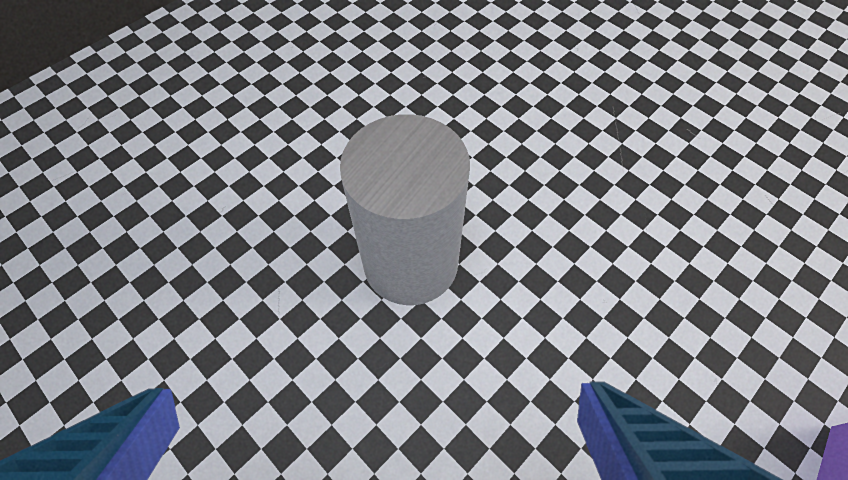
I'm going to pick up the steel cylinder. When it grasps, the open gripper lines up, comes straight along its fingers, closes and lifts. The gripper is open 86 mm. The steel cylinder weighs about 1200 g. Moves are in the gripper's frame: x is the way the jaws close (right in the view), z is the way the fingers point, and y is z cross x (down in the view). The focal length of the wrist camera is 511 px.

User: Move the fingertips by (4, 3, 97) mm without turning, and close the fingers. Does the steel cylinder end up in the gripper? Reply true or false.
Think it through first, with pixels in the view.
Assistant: Open fingertips: (297, 249) and (516, 246)
Their height above the table: 56 mm
Way in: clear.
The fingers overlap it by 7 mm from their tips.
They meet a corner or a slope.
That's too steep for friction to hold.
Answer: false

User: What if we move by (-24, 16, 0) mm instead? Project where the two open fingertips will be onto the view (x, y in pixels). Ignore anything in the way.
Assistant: (83, 468) and (466, 462)

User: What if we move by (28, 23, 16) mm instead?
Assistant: (326, 437) and (658, 432)

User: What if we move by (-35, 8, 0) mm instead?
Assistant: (24, 440) and (416, 434)

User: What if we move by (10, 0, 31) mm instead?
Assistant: (264, 331) and (581, 326)

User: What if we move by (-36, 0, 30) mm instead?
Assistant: (91, 336) and (412, 331)

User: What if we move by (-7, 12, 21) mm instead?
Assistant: (192, 394) and (522, 389)
